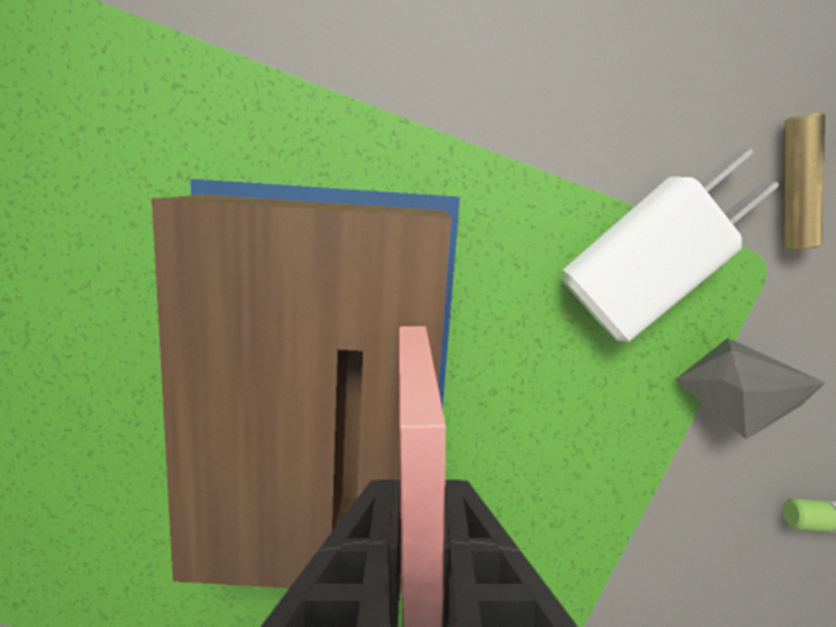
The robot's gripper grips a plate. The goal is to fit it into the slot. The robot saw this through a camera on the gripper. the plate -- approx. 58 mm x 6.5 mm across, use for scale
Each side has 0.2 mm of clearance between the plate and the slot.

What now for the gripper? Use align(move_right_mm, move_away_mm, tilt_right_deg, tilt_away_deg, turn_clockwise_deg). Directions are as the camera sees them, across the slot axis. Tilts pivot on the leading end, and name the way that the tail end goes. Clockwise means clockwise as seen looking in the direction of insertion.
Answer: align(-16.7, 10.3, -2, 1, 4)
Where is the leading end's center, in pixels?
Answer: (412, 434)
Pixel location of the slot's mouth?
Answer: (346, 451)
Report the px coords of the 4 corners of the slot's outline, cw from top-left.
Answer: (337, 349), (363, 350), (355, 544), (331, 543)
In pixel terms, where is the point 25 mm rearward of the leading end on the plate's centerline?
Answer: (416, 486)
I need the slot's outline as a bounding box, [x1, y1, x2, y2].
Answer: [331, 349, 363, 544]
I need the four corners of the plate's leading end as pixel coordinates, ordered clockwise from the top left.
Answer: (399, 326), (425, 326), (424, 531), (401, 532)
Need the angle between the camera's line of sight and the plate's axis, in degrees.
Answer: 26.0
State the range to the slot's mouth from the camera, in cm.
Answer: 15.2 cm
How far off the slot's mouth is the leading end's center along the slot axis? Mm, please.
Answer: 4.8 mm
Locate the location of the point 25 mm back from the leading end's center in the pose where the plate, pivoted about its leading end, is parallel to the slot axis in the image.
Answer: (411, 488)
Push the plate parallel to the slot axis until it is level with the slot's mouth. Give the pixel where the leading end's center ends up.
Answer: (413, 425)
